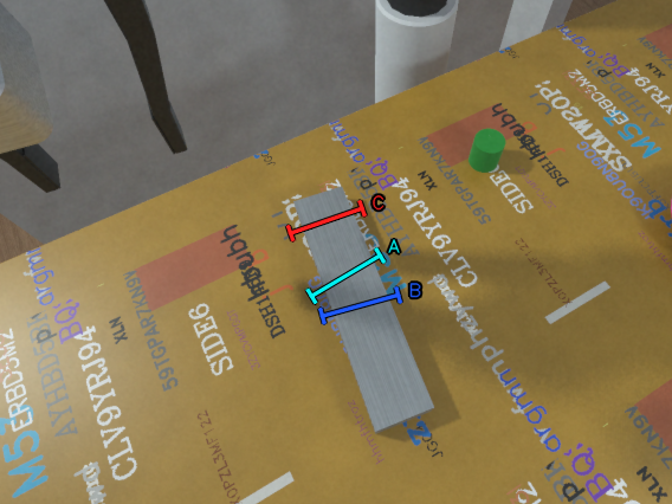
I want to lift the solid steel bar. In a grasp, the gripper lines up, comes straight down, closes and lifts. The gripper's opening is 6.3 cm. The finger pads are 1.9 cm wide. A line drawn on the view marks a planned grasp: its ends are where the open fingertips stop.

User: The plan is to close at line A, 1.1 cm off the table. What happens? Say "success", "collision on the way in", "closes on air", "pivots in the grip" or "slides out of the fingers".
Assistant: pivots in the grip
